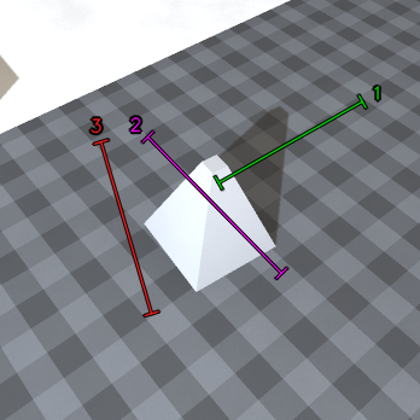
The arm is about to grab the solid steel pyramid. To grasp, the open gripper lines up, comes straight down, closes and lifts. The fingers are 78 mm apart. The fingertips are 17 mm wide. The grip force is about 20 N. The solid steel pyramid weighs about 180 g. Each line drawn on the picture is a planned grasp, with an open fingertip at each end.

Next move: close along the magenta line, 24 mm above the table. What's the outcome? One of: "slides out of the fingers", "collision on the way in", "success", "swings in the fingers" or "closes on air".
success
